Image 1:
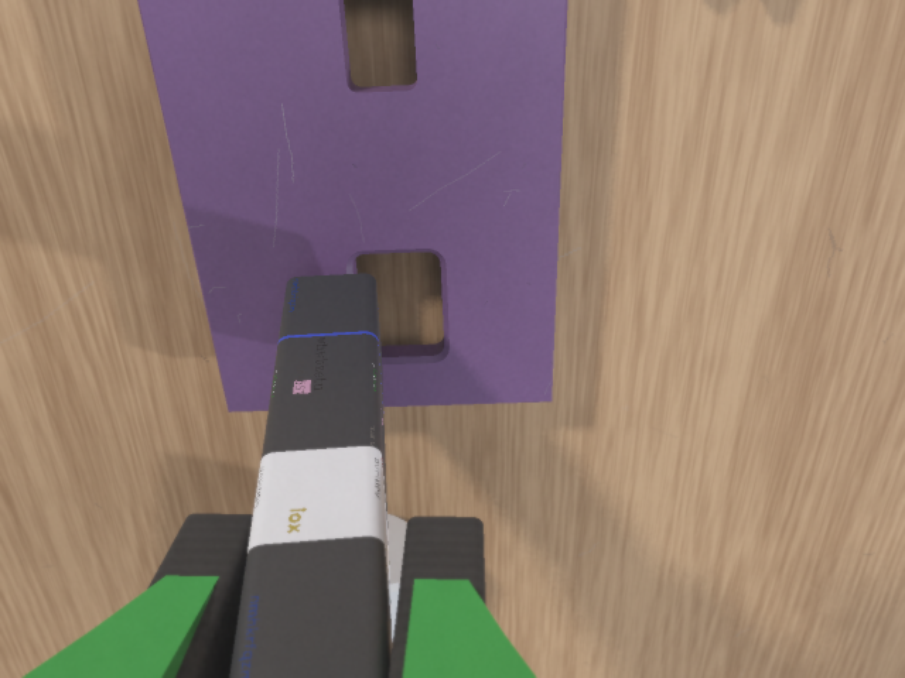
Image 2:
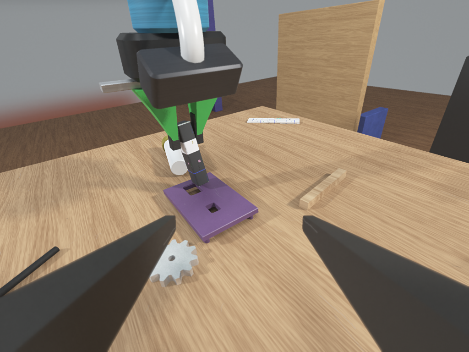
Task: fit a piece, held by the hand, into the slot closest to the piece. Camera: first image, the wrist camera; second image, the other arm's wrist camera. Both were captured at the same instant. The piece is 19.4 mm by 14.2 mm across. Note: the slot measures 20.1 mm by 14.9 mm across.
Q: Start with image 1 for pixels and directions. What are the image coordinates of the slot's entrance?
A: [399, 309]
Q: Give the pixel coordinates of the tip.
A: [336, 322]
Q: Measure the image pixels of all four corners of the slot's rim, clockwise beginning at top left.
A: [350, 256], [440, 253], [444, 358], [361, 360]
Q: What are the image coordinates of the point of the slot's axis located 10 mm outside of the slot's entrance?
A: [395, 336]
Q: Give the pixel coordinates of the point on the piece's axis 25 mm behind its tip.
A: [331, 431]
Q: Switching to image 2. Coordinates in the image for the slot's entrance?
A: [193, 188]
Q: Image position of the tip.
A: [200, 181]
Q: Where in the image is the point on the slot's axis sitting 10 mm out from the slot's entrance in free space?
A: [191, 181]
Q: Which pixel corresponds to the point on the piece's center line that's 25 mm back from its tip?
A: [193, 161]
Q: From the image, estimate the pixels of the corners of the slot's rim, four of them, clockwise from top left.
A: [183, 187], [194, 182], [203, 190], [191, 195]
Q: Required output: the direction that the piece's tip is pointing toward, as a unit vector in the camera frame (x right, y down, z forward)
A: [0.24, 0.88, 0.41]
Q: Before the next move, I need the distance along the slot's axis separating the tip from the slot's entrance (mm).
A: 5.3
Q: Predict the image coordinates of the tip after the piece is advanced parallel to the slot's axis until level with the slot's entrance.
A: [201, 185]
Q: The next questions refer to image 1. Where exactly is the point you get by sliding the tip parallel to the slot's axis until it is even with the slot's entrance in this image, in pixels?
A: [340, 308]
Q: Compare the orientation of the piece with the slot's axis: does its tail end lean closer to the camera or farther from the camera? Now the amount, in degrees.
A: 9 deg farther
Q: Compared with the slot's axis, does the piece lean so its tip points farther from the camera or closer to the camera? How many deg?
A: 9 deg closer
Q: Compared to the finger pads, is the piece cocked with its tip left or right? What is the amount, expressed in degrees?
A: 7 deg left
